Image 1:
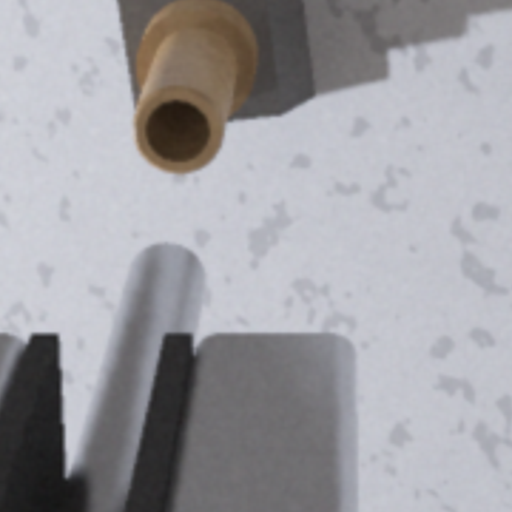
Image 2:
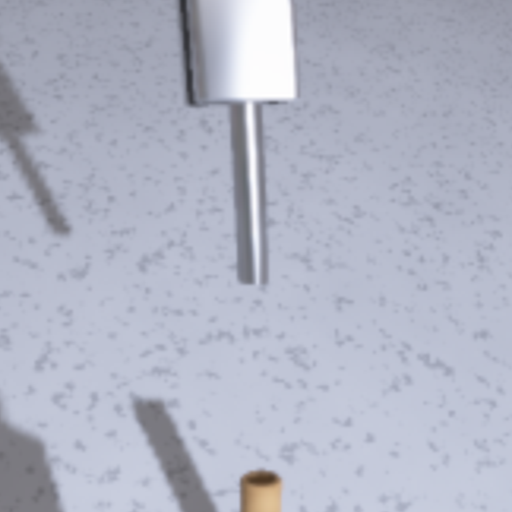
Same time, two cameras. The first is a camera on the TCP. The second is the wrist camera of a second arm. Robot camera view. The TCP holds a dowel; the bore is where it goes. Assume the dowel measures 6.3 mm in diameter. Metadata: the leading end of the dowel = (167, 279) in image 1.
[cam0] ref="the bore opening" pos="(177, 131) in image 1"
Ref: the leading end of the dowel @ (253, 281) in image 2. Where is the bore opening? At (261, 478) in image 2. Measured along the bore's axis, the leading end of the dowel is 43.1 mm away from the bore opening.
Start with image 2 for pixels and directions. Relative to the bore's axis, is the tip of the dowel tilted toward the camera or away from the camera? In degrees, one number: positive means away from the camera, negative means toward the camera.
0
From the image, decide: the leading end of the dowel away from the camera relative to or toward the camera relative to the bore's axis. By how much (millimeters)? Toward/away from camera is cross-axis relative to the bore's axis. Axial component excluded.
away, 2.5 mm
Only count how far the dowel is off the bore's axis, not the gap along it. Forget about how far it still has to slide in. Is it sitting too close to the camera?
No
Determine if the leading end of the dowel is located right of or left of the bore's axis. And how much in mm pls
left, 0.9 mm
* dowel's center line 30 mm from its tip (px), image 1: (128, 440)
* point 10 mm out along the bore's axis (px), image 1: (169, 161)
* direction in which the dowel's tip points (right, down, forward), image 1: [0.00, -0.34, 0.94]
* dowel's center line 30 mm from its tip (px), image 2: (247, 133)
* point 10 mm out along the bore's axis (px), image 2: (260, 436)
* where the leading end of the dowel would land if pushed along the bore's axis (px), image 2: (257, 473)
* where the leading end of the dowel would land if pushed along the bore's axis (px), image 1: (203, 127)
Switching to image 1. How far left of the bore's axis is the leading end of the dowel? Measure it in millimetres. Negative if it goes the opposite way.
-2.4
